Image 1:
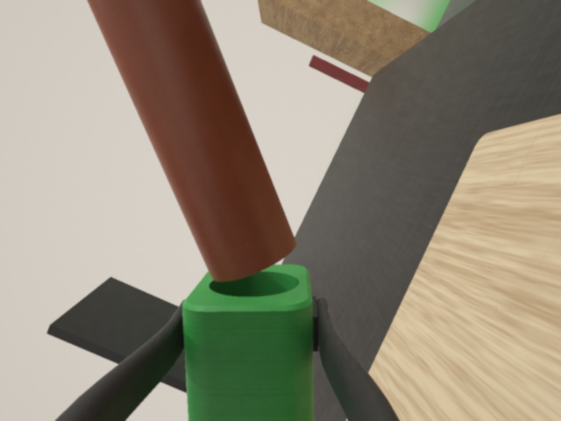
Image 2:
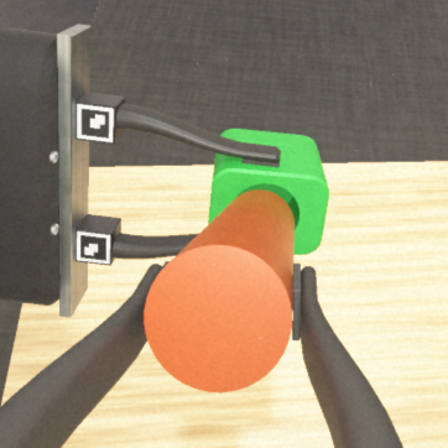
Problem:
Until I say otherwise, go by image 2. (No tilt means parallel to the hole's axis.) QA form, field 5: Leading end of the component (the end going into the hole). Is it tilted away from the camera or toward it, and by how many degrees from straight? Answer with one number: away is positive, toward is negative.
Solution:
20°

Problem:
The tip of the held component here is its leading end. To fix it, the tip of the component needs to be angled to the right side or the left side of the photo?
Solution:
It needs to be angled to the left side.

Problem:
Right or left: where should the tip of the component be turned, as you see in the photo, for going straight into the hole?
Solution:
left

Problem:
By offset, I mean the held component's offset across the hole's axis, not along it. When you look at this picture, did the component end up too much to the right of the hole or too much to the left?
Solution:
left

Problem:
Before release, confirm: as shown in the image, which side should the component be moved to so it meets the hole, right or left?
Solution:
Right

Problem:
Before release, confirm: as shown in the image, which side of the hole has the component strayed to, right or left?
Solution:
Left
